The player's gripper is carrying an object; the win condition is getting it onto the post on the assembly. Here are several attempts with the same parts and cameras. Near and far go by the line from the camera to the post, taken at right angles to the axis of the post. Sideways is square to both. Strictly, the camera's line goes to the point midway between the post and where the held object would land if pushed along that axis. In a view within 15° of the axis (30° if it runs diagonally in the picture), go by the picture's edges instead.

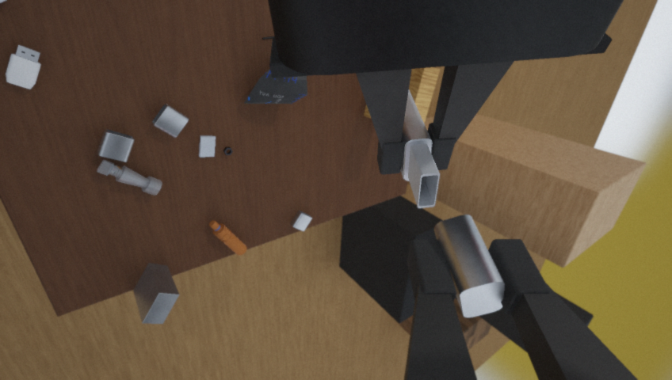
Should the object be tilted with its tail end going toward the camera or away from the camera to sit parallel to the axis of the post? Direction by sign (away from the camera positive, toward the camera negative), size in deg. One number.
-6

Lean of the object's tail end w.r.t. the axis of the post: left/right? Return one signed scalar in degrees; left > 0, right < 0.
-2

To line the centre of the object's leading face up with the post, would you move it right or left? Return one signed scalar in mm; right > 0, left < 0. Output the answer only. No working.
-3.6

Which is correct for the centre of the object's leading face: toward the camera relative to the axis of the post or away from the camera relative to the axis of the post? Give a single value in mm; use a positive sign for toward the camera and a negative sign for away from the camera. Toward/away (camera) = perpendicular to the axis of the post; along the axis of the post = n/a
3.7

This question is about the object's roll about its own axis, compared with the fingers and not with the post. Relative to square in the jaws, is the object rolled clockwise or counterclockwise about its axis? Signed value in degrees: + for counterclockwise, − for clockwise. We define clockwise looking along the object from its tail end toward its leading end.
19

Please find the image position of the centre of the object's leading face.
[454, 236]

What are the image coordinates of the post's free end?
[428, 191]

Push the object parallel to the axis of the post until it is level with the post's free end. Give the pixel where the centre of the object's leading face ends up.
[433, 183]

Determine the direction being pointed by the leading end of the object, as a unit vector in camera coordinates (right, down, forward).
[-0.13, -0.74, 0.66]

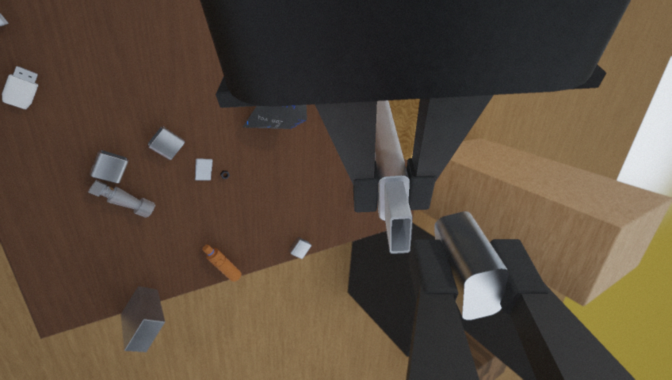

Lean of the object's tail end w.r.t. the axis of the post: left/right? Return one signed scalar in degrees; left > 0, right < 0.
-8

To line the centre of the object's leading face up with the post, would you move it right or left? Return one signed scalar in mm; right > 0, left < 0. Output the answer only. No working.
-19.0

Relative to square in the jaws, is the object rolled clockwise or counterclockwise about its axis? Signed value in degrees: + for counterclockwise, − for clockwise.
11

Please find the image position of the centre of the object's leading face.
[452, 237]

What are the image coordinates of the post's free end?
[400, 235]

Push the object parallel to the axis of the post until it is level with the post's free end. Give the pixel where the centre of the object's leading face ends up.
[448, 228]

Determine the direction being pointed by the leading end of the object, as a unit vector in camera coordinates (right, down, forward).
[-0.14, -0.62, 0.77]

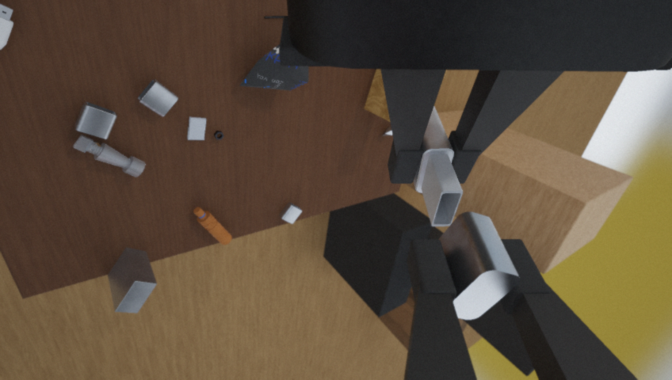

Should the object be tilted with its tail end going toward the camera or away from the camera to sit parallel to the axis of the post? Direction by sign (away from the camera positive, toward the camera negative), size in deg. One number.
6

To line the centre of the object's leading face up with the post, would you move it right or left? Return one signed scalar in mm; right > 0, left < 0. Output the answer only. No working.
-0.9

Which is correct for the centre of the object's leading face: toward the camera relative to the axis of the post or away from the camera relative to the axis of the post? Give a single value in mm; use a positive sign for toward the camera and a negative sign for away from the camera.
-3.7

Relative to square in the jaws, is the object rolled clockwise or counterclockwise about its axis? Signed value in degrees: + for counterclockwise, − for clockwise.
-21

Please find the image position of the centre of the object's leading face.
[458, 237]

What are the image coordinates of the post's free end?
[446, 209]

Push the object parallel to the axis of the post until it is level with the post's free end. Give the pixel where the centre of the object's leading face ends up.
[450, 214]

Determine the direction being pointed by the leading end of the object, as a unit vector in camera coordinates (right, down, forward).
[0.00, -0.64, 0.77]

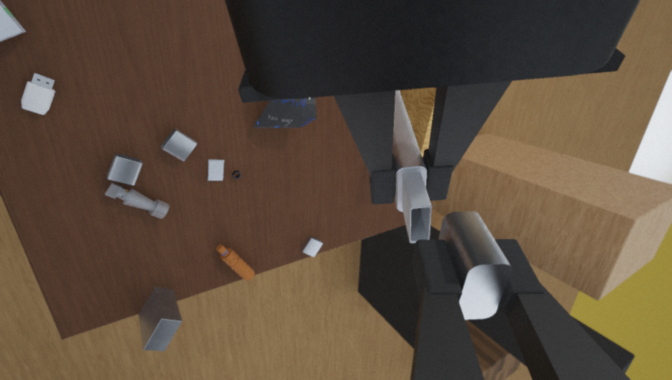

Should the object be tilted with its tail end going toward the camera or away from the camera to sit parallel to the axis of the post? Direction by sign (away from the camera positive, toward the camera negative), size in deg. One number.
4

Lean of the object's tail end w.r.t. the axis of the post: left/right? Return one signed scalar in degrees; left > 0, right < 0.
-4

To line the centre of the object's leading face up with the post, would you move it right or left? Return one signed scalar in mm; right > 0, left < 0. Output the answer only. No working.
-11.6

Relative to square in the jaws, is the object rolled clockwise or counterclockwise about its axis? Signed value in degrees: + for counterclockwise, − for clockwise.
0

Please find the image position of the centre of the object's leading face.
[455, 238]

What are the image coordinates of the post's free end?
[420, 225]

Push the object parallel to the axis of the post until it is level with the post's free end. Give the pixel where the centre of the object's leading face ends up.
[449, 222]

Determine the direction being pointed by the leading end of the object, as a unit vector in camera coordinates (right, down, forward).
[-0.04, -0.57, 0.82]

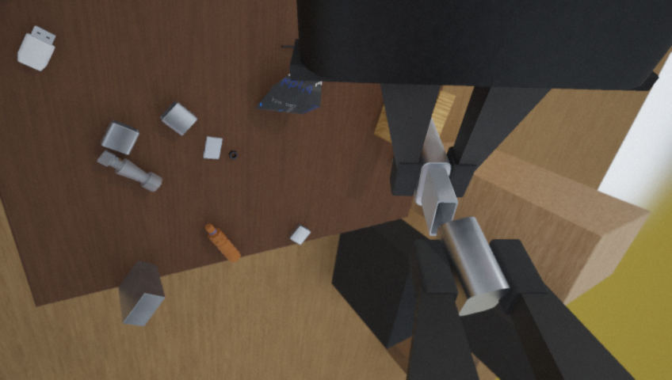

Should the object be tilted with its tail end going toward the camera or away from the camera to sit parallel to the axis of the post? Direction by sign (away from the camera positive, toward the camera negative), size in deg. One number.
-18

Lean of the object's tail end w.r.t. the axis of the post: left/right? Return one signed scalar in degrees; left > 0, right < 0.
-6

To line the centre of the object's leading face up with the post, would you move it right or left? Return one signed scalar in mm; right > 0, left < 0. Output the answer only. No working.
-1.6

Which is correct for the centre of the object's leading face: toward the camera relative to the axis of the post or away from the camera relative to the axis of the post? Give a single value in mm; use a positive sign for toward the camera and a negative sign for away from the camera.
5.5

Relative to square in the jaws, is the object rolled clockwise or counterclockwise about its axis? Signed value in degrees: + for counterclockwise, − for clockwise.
8

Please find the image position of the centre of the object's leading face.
[452, 235]

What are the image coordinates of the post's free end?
[443, 218]

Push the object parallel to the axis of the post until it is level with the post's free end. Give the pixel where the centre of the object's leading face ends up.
[444, 209]

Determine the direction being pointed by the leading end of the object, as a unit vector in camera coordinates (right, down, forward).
[-0.19, -0.80, 0.56]

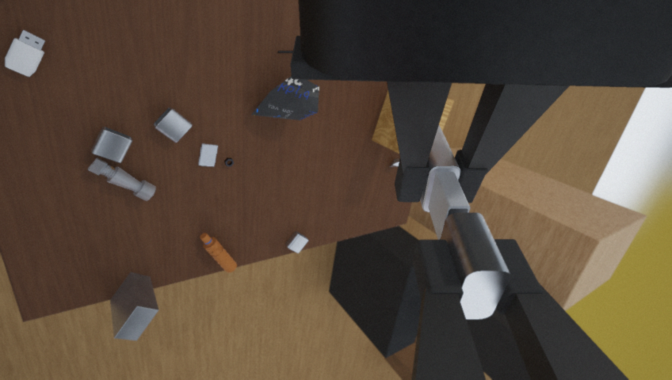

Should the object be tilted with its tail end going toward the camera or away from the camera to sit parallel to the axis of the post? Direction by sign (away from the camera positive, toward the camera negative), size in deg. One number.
0

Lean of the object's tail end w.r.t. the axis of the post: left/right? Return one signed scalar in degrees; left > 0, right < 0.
0

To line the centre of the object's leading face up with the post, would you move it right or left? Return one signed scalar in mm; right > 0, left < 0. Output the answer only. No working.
0.0

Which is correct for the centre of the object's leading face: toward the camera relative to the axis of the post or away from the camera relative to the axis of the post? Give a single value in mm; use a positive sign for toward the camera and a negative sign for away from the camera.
0.0

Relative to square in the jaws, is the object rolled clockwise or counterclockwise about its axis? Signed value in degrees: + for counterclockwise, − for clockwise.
0

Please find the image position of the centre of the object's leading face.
[458, 237]

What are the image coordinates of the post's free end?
[453, 226]

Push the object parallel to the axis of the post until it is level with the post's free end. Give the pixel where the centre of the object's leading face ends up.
[453, 226]

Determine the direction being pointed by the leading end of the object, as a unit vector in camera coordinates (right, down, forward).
[0.00, -0.64, 0.77]
